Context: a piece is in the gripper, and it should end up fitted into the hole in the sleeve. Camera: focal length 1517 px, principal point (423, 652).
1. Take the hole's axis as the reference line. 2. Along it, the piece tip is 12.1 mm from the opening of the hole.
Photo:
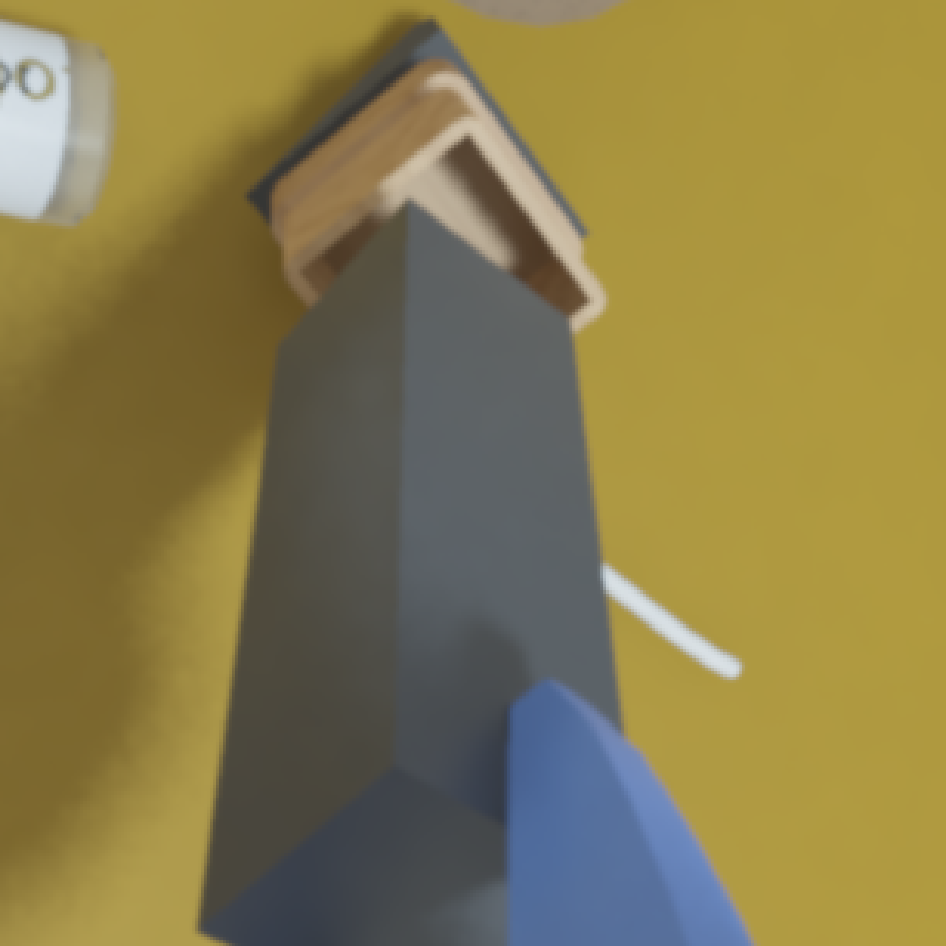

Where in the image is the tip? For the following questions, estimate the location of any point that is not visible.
(423, 333)
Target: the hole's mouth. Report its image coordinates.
(447, 286)
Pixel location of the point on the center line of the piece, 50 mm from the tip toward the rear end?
(422, 538)
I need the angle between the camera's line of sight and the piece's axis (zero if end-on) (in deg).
31°
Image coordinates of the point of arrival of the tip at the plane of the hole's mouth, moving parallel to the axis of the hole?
(416, 311)
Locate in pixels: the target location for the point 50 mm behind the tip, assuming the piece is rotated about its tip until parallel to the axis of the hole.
(459, 452)
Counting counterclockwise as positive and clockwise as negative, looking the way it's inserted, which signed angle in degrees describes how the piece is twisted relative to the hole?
13°
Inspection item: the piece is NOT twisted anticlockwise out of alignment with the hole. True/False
False
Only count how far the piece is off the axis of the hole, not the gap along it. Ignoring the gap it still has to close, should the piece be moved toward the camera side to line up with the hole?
Yes
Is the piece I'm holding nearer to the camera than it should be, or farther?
It's farther than it should be.
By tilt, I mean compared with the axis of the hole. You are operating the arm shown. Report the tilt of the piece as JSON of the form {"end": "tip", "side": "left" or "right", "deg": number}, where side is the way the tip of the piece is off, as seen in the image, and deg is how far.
{"end": "tip", "side": "right", "deg": 9}
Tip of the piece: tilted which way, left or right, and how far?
9° to the right
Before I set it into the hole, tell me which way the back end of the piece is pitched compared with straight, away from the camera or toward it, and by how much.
Away from the camera by 12°
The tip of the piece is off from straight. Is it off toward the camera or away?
toward
